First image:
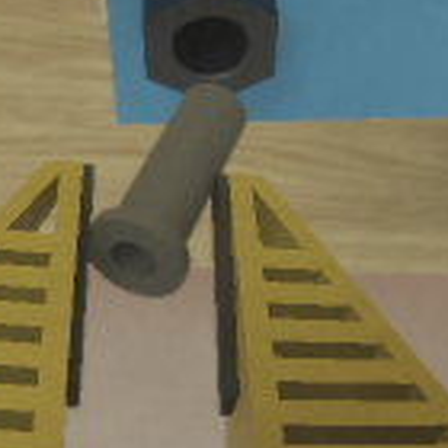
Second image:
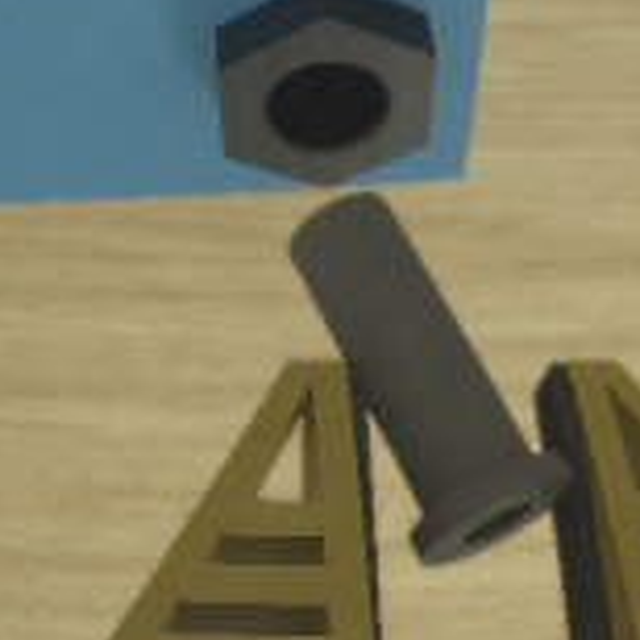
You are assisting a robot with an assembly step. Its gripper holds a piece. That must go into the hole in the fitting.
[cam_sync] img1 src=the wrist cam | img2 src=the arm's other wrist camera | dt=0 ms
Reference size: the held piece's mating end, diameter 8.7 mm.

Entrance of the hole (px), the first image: (210, 48)
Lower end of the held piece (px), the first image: (214, 111)
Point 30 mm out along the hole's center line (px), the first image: (220, 219)
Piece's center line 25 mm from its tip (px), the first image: (138, 250)
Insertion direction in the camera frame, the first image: [0.00, -0.71, 0.71]
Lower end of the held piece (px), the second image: (338, 229)
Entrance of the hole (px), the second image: (327, 110)
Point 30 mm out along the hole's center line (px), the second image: (354, 427)
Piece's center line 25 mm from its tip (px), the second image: (489, 506)
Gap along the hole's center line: 12.6 mm
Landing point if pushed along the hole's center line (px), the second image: (326, 111)
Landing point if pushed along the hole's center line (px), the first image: (210, 47)

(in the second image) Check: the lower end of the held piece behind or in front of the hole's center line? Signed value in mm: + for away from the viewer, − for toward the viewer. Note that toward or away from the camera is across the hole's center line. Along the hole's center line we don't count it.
0.2

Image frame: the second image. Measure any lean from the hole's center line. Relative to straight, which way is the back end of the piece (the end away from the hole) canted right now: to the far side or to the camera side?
Far side

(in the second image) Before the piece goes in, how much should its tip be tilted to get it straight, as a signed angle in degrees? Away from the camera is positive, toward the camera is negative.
+6°

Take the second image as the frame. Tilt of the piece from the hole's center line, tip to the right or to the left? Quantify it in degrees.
Left, 21 degrees

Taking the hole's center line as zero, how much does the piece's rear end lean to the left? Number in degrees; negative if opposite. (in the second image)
-21

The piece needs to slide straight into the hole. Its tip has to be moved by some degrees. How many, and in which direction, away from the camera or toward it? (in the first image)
6 degrees, toward the camera.

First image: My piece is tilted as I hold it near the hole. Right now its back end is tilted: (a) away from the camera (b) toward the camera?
b
